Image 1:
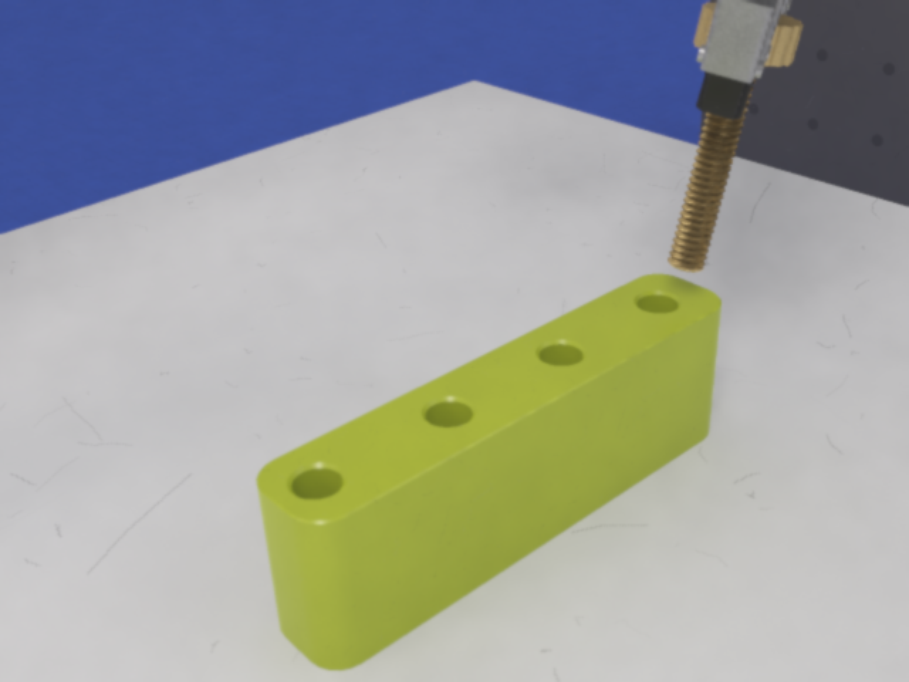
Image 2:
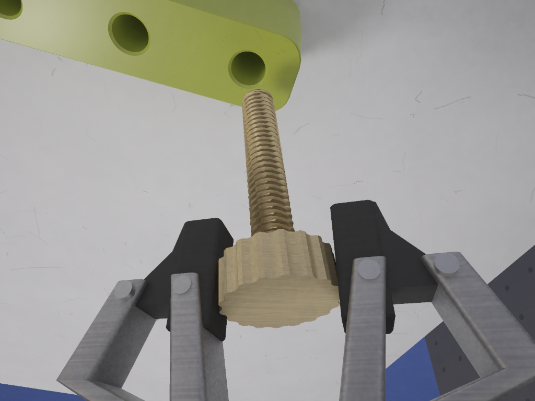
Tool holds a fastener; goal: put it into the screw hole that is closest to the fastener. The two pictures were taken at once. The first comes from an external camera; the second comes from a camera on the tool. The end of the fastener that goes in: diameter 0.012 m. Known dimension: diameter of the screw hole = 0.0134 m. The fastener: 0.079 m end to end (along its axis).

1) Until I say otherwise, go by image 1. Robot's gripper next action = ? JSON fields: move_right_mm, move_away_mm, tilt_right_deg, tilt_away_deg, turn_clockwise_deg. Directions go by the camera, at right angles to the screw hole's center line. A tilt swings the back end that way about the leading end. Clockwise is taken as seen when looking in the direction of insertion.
{"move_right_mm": -7.9, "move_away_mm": -1.9, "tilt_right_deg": -10, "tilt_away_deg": -5, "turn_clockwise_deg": 0}
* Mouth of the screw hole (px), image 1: (657, 301)
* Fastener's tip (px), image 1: (685, 265)
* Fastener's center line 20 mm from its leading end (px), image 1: (701, 206)
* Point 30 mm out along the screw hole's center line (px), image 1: (663, 217)
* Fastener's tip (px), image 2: (257, 102)
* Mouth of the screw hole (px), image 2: (248, 69)
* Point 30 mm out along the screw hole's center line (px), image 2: (238, 108)
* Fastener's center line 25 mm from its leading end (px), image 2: (262, 147)
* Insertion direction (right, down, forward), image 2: [0.06, -0.68, 0.73]
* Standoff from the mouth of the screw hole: 12.8 mm
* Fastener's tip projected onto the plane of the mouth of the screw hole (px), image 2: (260, 86)
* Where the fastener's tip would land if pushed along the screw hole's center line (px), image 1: (682, 300)
